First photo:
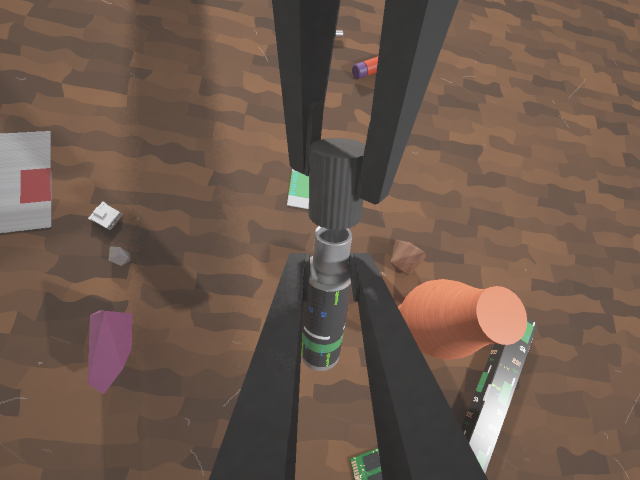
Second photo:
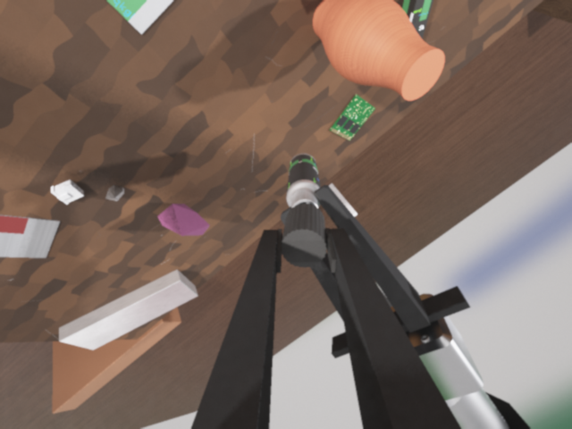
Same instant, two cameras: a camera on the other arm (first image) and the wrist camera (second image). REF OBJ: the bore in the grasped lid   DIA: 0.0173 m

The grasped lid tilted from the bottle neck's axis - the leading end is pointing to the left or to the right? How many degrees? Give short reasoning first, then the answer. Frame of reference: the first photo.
Leading end at (334, 215)
20 mm back along its center line: (338, 168)
If it were straight, that would be at (339, 169)
The difference has a component of 1.9 px to the left
At about 2.72 px/mm, that's 1.9 / 2.72 = 0.7 mm
Its back end leans asin(0.7 / 20) = 2° that way, so its leading end points to the right
=> 2° right
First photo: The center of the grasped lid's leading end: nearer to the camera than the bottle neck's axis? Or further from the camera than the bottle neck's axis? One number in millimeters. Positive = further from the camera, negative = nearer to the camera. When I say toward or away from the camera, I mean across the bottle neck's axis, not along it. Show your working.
The first photo: leading end at (334, 215), bottle neck at (333, 233)
The second photo: leading end at (305, 220), bottle neck at (304, 212)
Let g be the gap along the axis, d the offset away from the first photo's camera, and s the offset to the right in the first photo
s ≈ -0.3 mm
In the first photo it looks 7.2 mm out along the axis: 0.81 g + 0.58 d = 7.2
In the second photo it looks 4.8 mm out along the axis: 0.45 g - 0.79 d - 0.42 s = 4.8
Solving: g = 9.3 mm, d = -0.6 mm
=> -0.6
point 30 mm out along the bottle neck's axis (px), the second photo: (305, 239)
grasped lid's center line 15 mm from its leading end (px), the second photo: (304, 234)
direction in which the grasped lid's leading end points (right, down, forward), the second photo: [0.09, -0.44, 0.89]
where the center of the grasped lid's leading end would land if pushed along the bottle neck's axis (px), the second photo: (304, 213)
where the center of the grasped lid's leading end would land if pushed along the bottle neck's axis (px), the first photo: (332, 234)
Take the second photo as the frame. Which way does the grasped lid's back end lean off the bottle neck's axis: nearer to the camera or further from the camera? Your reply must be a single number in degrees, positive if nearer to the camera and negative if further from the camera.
1
